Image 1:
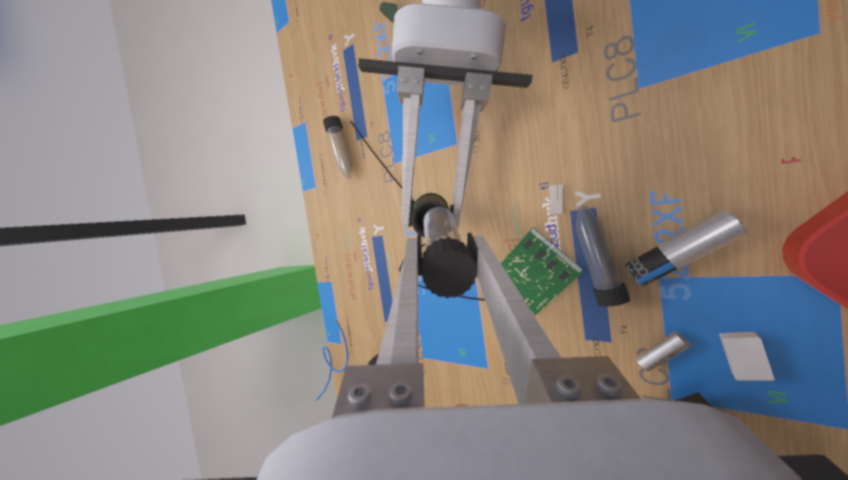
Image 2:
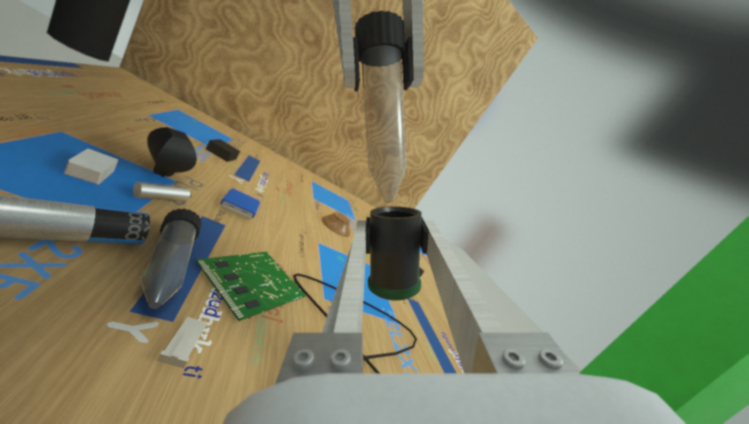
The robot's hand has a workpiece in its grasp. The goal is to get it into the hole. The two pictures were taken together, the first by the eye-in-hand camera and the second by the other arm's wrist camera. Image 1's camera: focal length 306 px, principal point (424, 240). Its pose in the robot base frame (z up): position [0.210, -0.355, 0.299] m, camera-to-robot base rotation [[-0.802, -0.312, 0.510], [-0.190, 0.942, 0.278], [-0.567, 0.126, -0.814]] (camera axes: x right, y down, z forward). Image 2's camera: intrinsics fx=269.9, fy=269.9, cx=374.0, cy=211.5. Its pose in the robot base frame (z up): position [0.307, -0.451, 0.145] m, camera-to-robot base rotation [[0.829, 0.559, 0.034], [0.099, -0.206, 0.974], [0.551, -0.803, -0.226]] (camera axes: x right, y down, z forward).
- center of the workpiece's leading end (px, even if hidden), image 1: (437, 212)
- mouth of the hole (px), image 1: (430, 219)
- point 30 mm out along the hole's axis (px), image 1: (430, 228)
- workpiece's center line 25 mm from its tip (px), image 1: (440, 226)
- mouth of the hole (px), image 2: (395, 211)
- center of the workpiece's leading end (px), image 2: (389, 201)
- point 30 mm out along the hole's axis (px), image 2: (396, 154)
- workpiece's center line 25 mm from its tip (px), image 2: (386, 151)
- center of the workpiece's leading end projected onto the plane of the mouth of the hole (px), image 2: (388, 215)
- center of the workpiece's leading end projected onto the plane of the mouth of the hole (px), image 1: (437, 211)

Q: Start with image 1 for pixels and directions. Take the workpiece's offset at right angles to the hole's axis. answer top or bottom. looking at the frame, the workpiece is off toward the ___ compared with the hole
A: top

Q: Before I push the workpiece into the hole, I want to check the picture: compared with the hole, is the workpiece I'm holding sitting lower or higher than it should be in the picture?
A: higher

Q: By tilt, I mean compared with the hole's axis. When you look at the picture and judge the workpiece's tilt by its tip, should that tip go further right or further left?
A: The tip should go further right.

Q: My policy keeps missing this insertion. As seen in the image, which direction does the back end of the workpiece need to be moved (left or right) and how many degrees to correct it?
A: Left, 3 degrees

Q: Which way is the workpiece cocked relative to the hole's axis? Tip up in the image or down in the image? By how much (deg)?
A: 9° up

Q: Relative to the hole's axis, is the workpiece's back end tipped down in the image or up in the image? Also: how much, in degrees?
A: 9° down

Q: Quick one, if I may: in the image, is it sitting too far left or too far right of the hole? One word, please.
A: right

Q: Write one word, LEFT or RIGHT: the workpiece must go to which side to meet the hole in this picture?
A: LEFT
